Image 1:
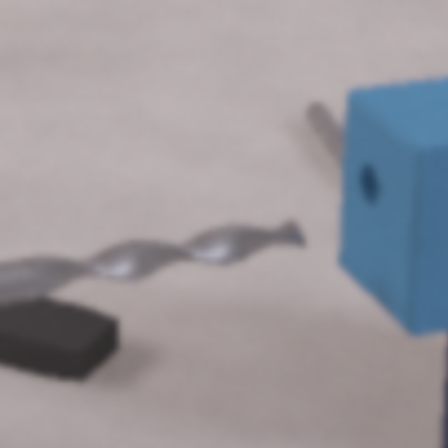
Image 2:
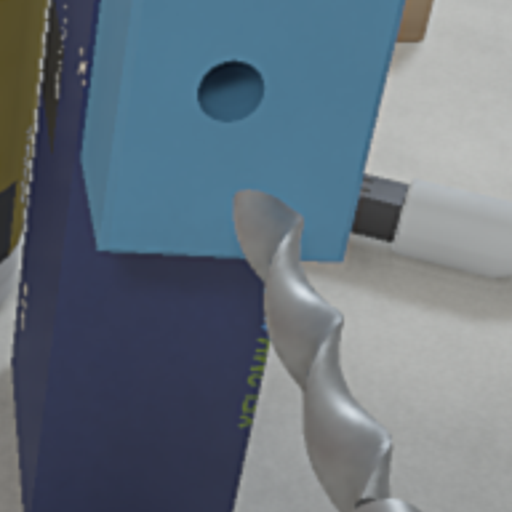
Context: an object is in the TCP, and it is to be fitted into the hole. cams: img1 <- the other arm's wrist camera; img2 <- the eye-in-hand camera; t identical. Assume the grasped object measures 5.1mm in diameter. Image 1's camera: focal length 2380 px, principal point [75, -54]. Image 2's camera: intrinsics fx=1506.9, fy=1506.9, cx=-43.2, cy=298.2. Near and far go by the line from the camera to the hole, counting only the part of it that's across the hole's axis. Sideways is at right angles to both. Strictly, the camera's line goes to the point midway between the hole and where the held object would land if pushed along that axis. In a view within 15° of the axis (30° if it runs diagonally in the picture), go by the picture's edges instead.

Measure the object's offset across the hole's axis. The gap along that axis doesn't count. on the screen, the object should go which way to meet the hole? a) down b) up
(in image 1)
b
